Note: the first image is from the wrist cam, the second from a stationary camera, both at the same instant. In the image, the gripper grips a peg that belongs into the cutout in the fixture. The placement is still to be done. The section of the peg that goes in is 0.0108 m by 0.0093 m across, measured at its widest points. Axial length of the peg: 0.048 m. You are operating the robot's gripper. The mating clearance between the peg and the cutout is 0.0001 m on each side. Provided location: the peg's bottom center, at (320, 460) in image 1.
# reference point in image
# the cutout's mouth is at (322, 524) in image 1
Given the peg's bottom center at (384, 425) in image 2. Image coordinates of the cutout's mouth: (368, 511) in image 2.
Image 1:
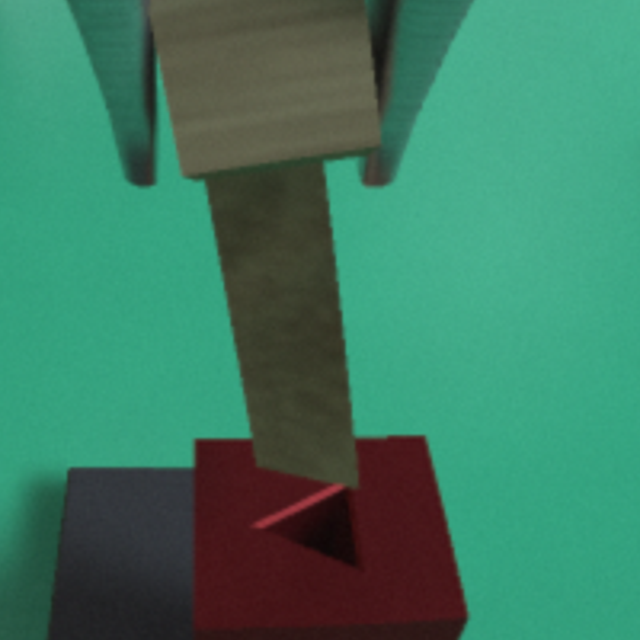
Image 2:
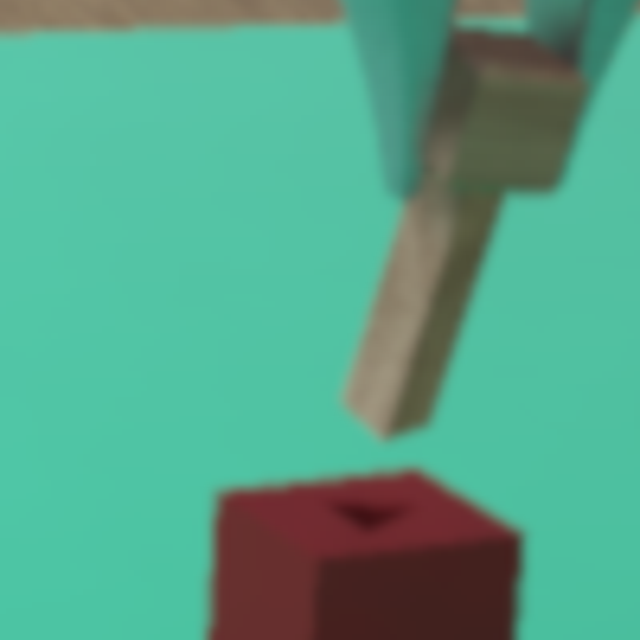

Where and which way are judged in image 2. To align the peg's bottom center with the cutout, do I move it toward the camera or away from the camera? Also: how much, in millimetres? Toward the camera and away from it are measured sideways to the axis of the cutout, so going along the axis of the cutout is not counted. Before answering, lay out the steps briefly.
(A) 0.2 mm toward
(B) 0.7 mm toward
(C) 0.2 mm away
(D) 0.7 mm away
Image 2: bottom at (384, 425), cutout at (368, 511)
Image 1: bottom at (320, 460), cutout at (322, 524)
Let g be the gap along the axis, d the offset away from image 2's camera, and s the offset to the right in image 2
s ≈ 1.1 mm
In image 2 it looks 10.0 mm out along the axis: 0.95 g + 0.32 d = 10.0
In image 1 it looks 6.1 mm out along the axis: 0.62 g - 0.75 d + 0.23 s = 6.1
Solving: g = 10.3 mm, d = 0.7 mm
Final answer: B
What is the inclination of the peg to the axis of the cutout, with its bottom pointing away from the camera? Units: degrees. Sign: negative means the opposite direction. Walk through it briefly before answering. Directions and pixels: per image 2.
If it were straight, the peg would be seen about 72° from end-on
It's seen about 70° from end-on
Its back end leans 72 - 70 = 2° toward the camera, so its bottom points away from the camera
Final answer: 2
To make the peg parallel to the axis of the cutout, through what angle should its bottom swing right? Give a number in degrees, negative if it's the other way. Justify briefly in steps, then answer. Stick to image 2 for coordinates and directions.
Bottom at (384, 425)
30 mm back along its center line: (461, 190)
If it were straight, that would be at (400, 176)
The difference has a component of 61.1 px right
At about 8.87 px/mm, that's 61.1 / 8.87 = 6.9 mm
Its back end leans asin(6.9 / 30) = 13° that way, so its bottom points left
Final answer: 13
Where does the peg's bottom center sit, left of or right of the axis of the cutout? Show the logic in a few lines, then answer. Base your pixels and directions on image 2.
Bottom at (384, 425), cutout at (368, 511)
Gap along the axis ≈ 10.3 mm
Pushed straight in, it lands at (378, 510)
Its miss has a component of 9.4 px right
Scale that way ≈ 8.67 px/mm
Offset = 9.4 / 8.67 = 1.1 mm
Final answer: right
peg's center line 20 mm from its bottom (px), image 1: (296, 280)
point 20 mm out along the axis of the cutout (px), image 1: (344, 388)
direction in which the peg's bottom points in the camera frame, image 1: [0.18, 0.87, 0.46]
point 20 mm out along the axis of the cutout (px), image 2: (379, 347)
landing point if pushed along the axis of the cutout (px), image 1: (310, 524)
